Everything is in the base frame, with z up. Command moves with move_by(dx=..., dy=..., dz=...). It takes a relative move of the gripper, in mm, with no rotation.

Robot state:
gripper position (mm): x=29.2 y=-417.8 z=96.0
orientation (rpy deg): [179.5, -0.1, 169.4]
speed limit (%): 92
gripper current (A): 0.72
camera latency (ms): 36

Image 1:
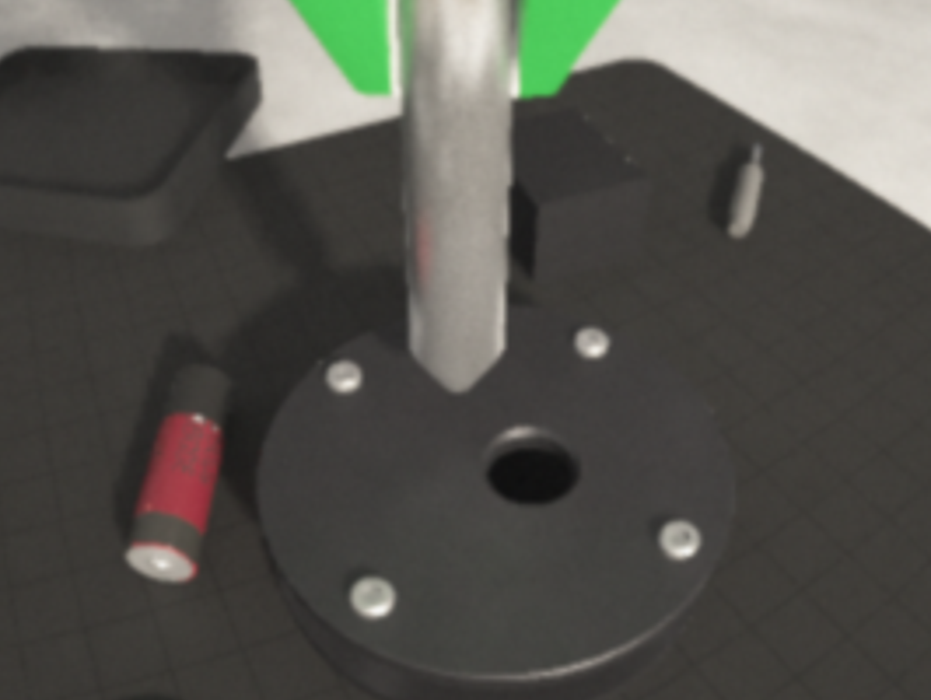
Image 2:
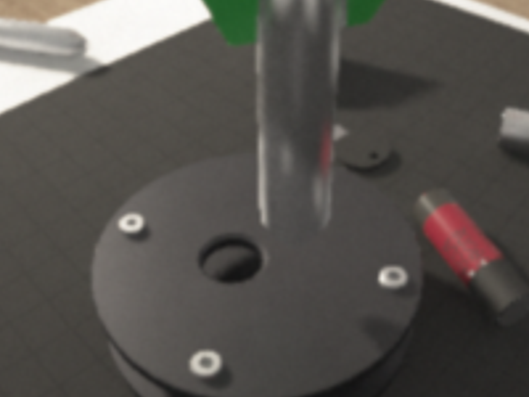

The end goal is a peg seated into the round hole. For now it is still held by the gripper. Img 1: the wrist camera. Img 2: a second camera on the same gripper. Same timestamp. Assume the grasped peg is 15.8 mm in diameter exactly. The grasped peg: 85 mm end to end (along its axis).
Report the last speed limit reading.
92%
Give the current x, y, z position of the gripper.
x=29.2 y=-417.8 z=96.0
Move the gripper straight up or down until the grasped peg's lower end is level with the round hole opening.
move_by(dx=0.0, dy=0.0, dz=-12.4)
